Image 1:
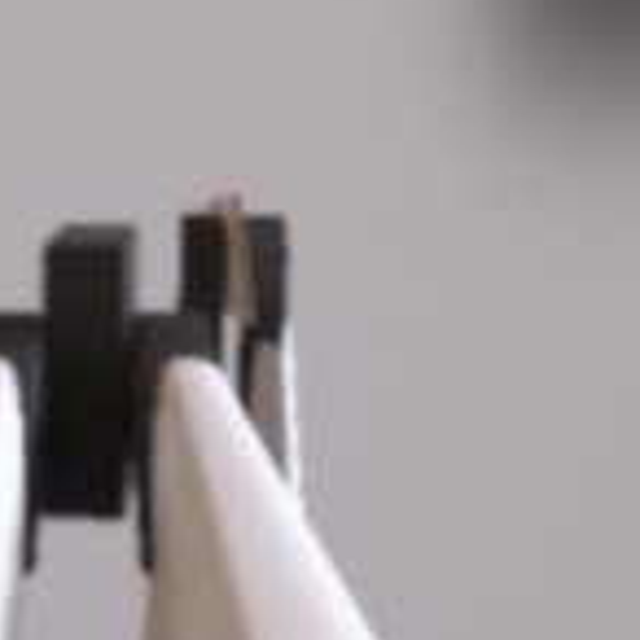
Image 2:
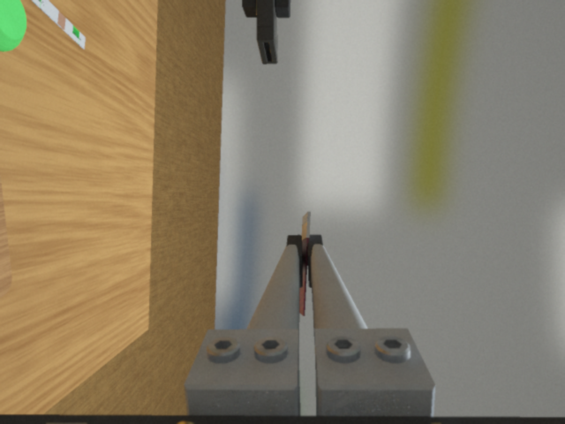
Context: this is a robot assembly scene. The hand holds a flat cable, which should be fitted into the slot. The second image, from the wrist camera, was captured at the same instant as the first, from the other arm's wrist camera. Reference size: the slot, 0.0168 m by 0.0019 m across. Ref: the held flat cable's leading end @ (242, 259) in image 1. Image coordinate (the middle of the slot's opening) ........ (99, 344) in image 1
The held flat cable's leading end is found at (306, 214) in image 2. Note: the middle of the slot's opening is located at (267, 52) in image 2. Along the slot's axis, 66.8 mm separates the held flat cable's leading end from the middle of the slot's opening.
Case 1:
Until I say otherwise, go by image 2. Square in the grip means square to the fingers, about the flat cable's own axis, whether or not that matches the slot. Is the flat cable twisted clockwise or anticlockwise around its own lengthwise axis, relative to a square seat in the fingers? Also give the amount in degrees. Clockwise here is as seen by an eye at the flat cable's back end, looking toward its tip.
7 deg clockwise
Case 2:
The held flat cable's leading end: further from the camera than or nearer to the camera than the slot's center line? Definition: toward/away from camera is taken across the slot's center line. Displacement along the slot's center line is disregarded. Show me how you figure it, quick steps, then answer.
Tip at (306, 214), slot at (267, 52)
Gap along the axis ≈ 66.8 mm
Pushed straight in, it lands at (302, 54)
Its miss has a component of 2.1 px further from the camera
Scale that way ≈ 1.14 px/mm
Offset = 2.1 / 1.14 = 1.8 mm
Answer: Further
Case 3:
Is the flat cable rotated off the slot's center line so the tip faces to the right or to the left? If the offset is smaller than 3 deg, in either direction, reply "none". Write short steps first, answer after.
Tip at (306, 214)
30 mm back along its center line: (302, 290)
If it were straight, that would be at (308, 289)
The difference has a component of 5.8 px to the left
At about 2.54 px/mm, that's 5.8 / 2.54 = 2.3 mm
Its back end leans asin(2.3 / 30) = 4° that way, so its tip points to the right
Answer: Right
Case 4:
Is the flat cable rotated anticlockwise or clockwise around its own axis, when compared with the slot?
Clockwise
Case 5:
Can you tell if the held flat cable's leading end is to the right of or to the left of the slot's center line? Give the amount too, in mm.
14.5 mm right
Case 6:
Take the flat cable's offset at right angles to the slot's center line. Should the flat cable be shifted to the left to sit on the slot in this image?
Yes
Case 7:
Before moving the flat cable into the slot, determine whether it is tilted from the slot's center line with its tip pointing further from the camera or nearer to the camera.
Further
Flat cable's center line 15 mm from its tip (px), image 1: (231, 257)
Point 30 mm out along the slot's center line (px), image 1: (113, 308)
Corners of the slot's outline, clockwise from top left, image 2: (263, 42), (268, 42), (271, 61), (267, 62)
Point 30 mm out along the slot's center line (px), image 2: (268, 124)
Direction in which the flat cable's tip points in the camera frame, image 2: [0.06, -0.99, 0.15]
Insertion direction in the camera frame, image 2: [-0.02, -1.00, 0.08]
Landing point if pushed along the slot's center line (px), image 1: (260, 320)
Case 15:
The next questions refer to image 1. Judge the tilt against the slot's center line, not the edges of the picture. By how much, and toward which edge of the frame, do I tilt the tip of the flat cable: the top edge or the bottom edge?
4° toward the bottom edge
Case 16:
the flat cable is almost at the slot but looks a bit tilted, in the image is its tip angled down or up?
its tip is angled up.
